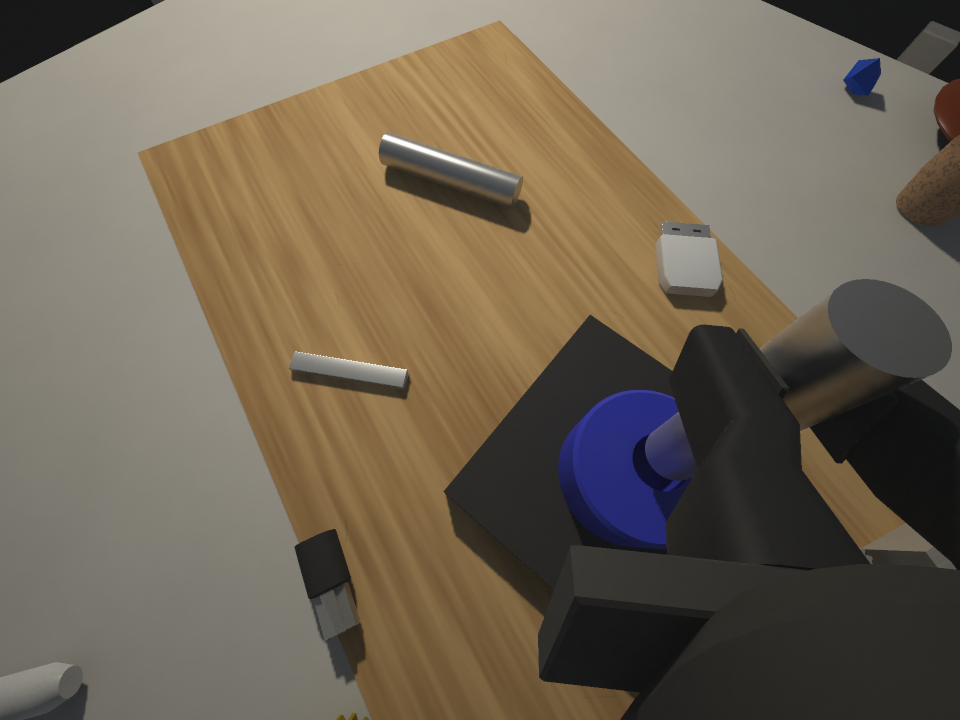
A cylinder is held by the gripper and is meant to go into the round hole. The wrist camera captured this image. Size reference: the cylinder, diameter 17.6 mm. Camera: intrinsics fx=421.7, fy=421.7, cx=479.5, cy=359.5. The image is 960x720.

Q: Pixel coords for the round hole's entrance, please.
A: (660, 461)
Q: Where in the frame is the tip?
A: (672, 453)
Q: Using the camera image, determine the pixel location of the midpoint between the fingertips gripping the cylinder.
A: (766, 364)
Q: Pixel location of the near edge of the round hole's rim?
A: (635, 471)
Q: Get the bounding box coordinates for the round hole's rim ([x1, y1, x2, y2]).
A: [632, 433, 689, 491]
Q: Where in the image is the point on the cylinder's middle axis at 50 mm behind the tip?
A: (765, 397)
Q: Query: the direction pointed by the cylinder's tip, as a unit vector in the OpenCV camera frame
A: [0.00, 0.44, 0.90]
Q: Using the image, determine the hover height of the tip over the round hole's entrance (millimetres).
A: 9 mm
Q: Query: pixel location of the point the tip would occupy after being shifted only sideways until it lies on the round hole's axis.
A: (672, 457)
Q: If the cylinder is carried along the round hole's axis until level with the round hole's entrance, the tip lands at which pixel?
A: (661, 457)
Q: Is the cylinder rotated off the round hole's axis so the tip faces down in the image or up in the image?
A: down
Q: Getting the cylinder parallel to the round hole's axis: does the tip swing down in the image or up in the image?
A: up
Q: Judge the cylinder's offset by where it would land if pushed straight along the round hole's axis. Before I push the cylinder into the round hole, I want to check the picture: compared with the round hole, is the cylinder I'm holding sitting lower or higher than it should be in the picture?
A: higher
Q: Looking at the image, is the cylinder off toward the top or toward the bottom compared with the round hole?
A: It's off toward the top of the image.
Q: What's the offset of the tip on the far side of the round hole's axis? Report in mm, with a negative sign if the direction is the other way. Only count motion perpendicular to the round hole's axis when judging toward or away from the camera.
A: 1
